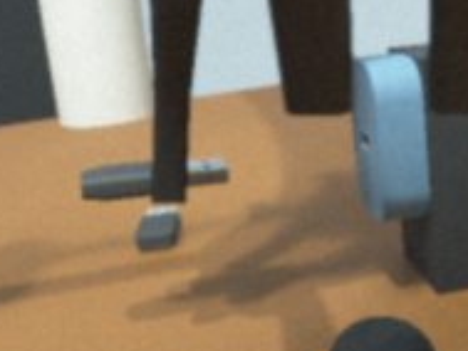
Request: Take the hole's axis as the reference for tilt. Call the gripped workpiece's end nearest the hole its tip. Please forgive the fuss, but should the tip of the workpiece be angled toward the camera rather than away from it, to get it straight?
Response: Yes
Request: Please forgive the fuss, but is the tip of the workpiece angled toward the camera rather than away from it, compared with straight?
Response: No
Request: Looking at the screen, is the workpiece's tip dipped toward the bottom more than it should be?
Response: Yes
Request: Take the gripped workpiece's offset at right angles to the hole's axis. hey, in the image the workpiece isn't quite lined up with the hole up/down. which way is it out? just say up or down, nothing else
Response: down
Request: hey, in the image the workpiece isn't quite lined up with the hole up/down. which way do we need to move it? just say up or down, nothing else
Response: up
